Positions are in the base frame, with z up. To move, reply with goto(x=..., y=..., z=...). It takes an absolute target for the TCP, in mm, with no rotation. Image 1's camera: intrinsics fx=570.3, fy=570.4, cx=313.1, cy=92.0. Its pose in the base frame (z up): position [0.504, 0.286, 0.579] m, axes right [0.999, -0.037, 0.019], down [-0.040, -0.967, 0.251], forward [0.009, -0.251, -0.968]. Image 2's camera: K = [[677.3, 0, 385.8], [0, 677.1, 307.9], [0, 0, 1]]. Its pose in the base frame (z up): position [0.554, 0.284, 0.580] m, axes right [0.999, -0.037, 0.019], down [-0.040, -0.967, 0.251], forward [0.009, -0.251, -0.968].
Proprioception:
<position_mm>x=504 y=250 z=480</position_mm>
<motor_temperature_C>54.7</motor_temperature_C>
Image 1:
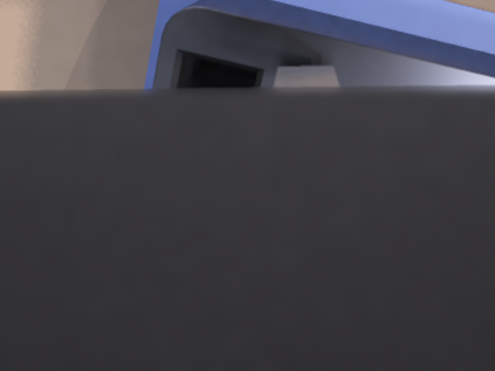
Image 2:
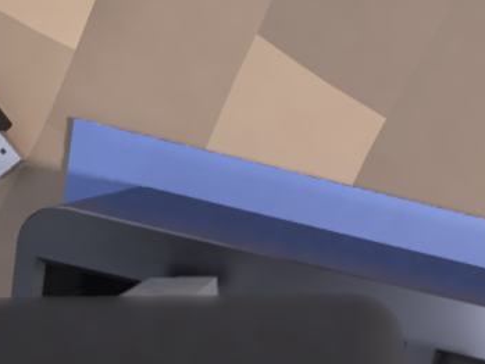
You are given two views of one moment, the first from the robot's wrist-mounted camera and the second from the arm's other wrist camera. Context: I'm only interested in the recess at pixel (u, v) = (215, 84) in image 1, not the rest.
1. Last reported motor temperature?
54.7 C
